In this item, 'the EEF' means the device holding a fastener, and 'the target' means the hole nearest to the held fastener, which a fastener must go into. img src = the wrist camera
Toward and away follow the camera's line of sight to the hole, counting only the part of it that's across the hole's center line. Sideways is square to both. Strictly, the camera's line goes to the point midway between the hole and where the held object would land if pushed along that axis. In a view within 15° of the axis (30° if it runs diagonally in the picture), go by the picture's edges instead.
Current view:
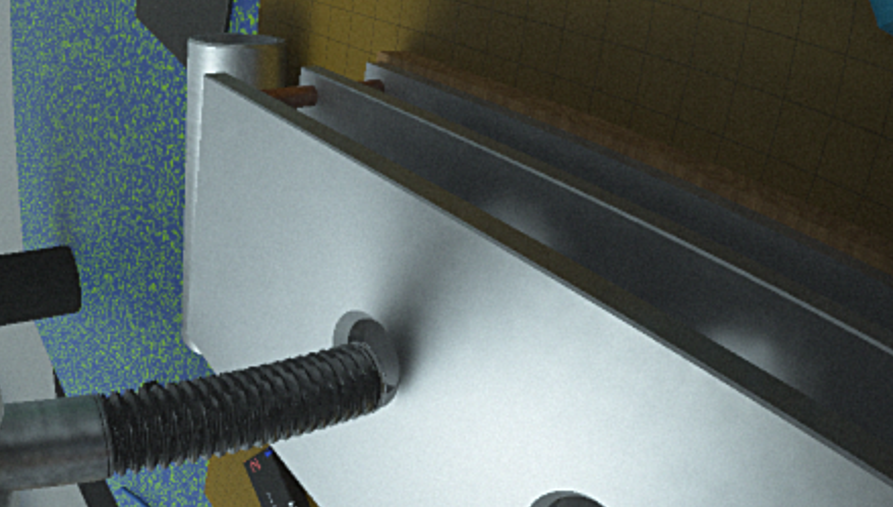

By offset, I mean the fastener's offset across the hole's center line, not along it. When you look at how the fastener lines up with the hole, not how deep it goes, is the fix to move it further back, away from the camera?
Yes
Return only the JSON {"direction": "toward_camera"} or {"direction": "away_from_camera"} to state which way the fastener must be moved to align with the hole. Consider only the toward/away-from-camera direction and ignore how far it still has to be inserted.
{"direction": "away_from_camera"}
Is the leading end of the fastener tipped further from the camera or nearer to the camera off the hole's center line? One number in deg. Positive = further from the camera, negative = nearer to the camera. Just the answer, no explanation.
-3
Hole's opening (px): [364, 359]
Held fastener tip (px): [365, 377]
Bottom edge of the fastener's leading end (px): [375, 412]
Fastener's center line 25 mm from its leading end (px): [210, 417]
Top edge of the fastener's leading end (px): [354, 342]
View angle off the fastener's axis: 58°
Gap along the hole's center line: 3.3 mm
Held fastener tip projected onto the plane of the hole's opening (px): [381, 370]
